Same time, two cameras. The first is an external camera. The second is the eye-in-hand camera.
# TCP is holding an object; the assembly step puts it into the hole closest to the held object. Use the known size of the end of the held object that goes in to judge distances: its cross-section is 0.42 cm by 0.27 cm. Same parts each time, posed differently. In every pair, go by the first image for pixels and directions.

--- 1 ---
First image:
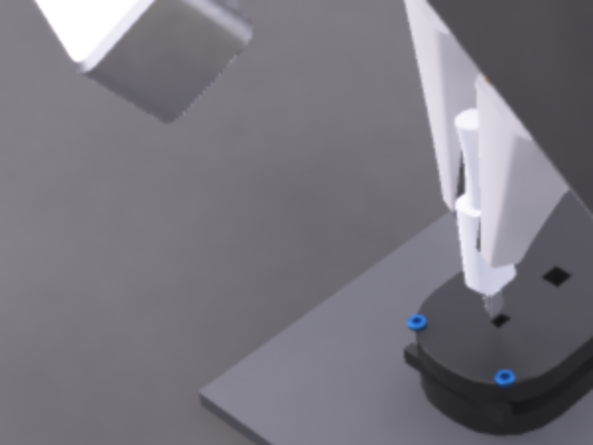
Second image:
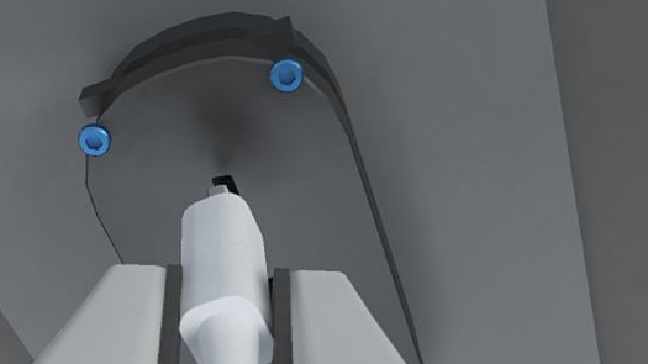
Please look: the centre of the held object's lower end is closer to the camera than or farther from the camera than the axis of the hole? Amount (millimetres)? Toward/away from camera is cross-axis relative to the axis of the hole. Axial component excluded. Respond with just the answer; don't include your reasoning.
1.2 mm closer

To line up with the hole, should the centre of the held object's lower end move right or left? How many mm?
1.2 mm right

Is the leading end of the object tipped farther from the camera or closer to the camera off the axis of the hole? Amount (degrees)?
2° closer
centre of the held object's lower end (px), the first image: [494, 313]

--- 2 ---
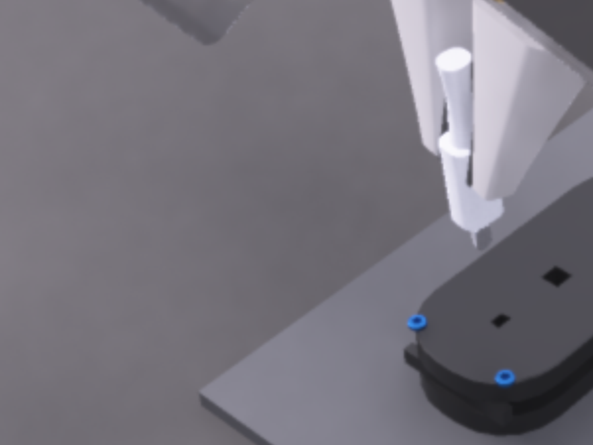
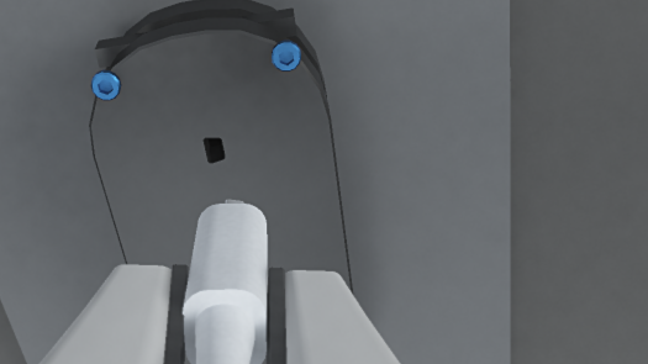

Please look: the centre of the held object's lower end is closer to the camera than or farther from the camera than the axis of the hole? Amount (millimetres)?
2.7 mm farther

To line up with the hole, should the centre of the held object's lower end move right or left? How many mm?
2.8 mm right

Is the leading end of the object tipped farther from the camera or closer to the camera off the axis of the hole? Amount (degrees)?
3° farther
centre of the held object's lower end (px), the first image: [482, 247]

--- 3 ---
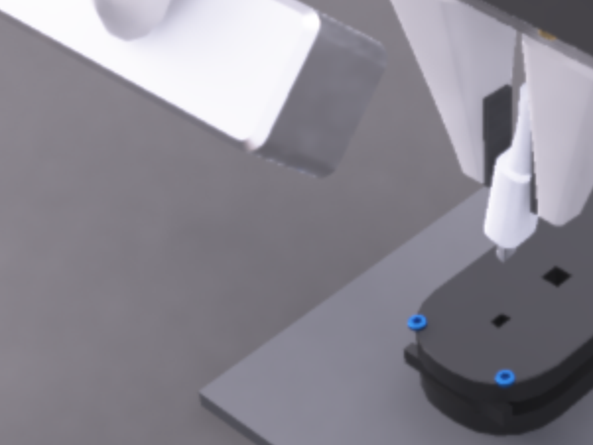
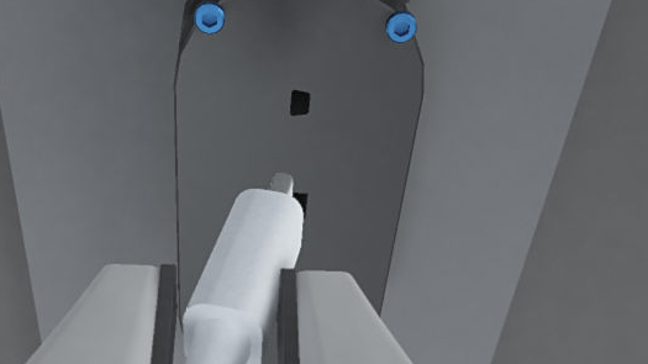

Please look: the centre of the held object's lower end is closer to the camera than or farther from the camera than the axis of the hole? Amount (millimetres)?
2.2 mm closer

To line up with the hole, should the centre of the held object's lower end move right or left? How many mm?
1.7 mm left

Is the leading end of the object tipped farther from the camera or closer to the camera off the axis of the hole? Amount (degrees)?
10° farther
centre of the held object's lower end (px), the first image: [503, 258]

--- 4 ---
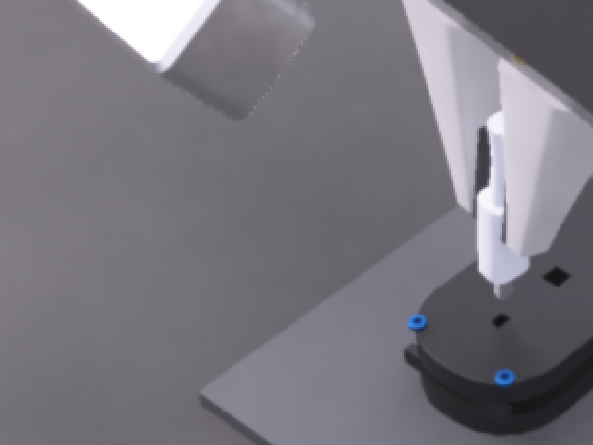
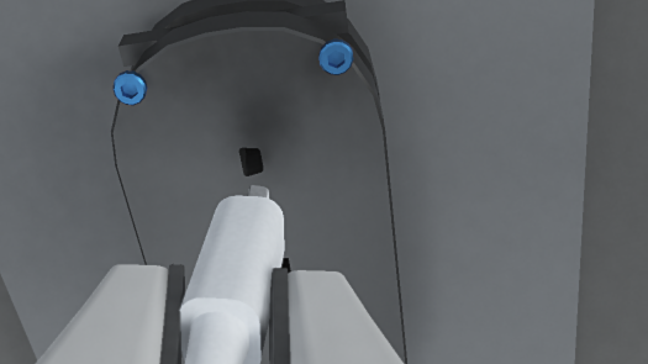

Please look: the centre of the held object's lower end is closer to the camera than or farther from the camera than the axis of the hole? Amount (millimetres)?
2.7 mm farther

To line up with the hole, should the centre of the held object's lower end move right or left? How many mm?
1.1 mm left

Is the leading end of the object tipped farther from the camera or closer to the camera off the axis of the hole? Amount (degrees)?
5° farther
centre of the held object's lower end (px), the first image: [503, 298]

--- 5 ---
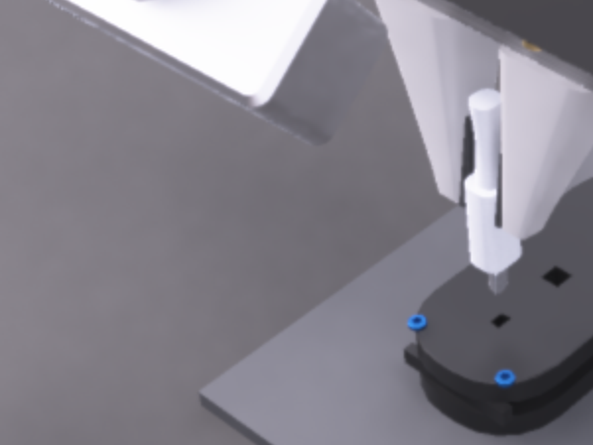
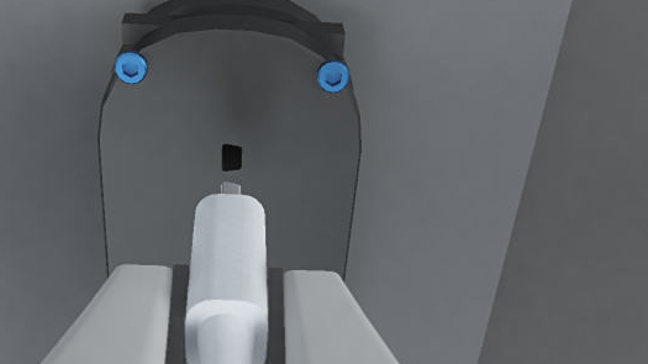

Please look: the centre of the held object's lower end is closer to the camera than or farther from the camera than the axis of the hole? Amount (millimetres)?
0.0 mm

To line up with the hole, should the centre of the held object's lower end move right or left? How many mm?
0.0 mm

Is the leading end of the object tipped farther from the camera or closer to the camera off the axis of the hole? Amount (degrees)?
0°
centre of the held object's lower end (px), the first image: [498, 291]
